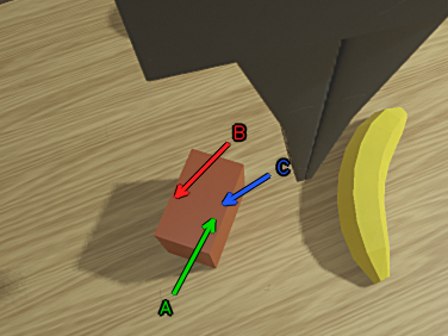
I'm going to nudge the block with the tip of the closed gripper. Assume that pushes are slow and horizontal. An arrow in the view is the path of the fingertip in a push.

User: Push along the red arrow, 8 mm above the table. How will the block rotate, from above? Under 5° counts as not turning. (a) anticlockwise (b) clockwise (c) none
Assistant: a
